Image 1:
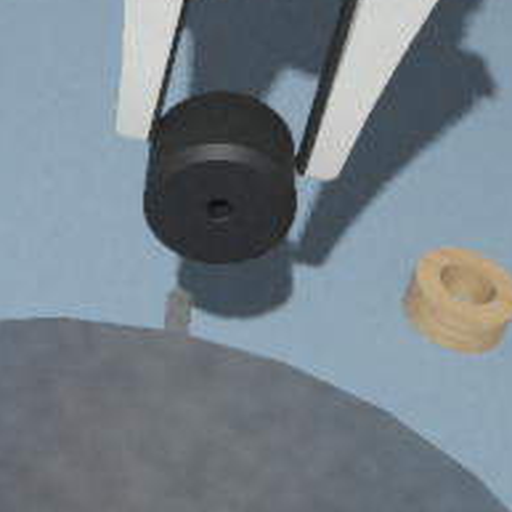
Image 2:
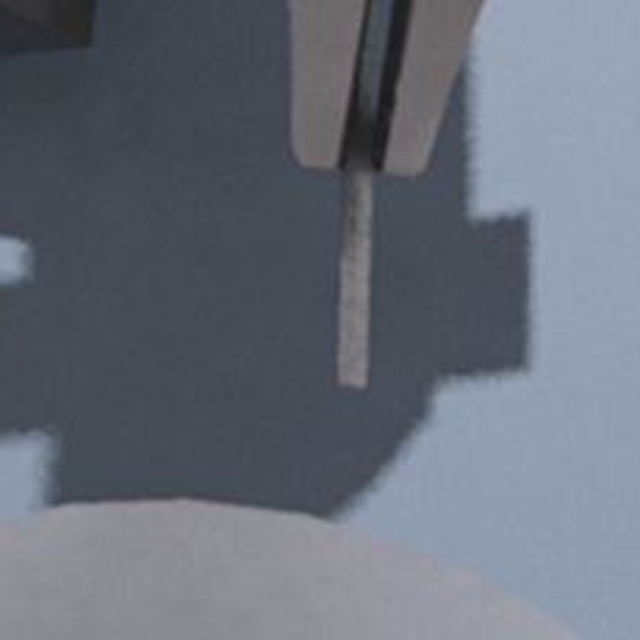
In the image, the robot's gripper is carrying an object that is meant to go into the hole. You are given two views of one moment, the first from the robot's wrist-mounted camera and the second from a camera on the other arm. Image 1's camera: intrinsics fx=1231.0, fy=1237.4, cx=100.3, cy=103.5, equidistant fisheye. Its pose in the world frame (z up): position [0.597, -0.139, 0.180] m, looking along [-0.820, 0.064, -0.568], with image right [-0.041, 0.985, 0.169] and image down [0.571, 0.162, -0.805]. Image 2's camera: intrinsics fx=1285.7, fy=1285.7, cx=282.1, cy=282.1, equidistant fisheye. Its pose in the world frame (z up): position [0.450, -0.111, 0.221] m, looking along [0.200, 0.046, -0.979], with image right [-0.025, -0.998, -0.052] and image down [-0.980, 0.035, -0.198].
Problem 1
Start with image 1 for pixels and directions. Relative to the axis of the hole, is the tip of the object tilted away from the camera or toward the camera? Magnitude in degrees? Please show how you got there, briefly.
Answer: Tip at [179, 297]
10 mm back along its center line: [175, 346]
If it were straight, that would be at [175, 346]
The difference has a component of 0.0 px toward the camera
At about 5.13 px/mm, that's 0.0 / 5.13 = 0.0 mm
Its back end leans asin(0.0 / 10) = 0° that way
So: 0°
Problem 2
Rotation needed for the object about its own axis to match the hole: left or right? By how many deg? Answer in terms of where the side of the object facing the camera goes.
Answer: Can't tell exactly from this view: somewhere between 6° left and 24° right. A closer look or another angle would help.
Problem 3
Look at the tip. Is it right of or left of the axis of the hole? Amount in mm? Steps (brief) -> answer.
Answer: Tip at [179, 297], hole at [219, 209]
Gap along the axis ≈ 19.5 mm
Pushed straight in, it lands at [186, 211]
Its miss has a component of 32.5 px left
Scale that way ≈ 6.44 px/mm
Offset = 32.5 / 6.44 = 5.0 mm
So: 5.0 mm left
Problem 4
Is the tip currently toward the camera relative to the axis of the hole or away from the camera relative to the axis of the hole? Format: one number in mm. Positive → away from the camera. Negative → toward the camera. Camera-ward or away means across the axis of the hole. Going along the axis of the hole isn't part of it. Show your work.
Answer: Image 1: tip at [179, 297], hole at [219, 209]
Image 2: tip at [350, 389], hole at [305, 543]
Let g be the gap along the axis, d the offset away from image 1's camera, and s the offset to the right in image 1
s ≈ -5.0 mm
In image 1 it looks 12.7 mm out along the axis: 0.63 g + 0.78 d + 0.02 s = 12.7
In image 2 it looks 19.5 mm out along the axis: 1.0 g = 19.5
Solving: g = 19.5 mm, d = 0.7 mm
So: 0.7
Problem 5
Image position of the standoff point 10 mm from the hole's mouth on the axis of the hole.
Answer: [217, 252]
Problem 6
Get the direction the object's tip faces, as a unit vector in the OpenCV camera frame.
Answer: [0.10, -0.56, 0.82]
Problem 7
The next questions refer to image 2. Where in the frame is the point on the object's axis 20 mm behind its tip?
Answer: [354, 233]
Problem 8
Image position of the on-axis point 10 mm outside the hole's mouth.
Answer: [308, 462]
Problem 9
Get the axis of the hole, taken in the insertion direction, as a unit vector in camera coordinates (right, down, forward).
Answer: [-0.04, 0.98, -0.20]
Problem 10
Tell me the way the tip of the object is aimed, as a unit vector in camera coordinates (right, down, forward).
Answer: [-0.04, 0.98, -0.20]
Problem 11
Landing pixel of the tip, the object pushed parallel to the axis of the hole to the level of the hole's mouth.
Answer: [344, 545]
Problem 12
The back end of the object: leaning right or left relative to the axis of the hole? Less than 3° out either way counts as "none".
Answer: none
